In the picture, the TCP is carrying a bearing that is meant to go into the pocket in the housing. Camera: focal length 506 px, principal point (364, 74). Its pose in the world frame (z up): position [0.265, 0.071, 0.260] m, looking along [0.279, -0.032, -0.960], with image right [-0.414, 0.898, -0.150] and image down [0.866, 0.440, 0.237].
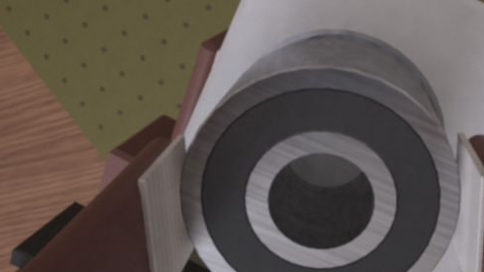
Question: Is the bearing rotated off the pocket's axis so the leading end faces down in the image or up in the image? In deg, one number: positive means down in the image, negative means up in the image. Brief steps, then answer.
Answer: Leading end at (327, 148)
10 mm back along its center line: (324, 173)
If it were straight, that would be at (317, 165)
The difference has a component of 7.8 px down in the image
At about 6.14 px/mm, that's 7.8 / 6.14 = 1.3 mm
Its tail end leans asin(1.3 / 10) = 7° that way, so its leading end points up in the image
Answer: -7

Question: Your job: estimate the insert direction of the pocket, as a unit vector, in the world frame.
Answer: [0.12, 0.00, -0.99]

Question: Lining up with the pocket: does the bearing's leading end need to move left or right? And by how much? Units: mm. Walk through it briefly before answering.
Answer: Leading end at (327, 148), pocket at (333, 140)
Gap along the axis ≈ 5.4 mm
Pushed straight in, it lands at (332, 140)
Its miss has a component of 0.6 px left
Scale that way ≈ 5.29 px/mm
Offset = 0.6 / 5.29 = 0.1 mm
Answer: 0.1 mm right

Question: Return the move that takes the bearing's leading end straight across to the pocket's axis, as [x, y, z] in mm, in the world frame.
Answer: [-0.1, 0.1, 0.0]

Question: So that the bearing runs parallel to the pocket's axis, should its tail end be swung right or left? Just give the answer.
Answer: Left

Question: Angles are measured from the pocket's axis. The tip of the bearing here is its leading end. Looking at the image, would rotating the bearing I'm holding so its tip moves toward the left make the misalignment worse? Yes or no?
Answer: Yes
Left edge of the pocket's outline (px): (230, 137)
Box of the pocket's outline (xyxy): [230, 34, 440, 240]
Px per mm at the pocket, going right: 5.3
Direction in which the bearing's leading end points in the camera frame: [-0.02, -0.26, 0.97]
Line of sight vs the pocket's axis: 18°
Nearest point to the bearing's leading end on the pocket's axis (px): (328, 148)
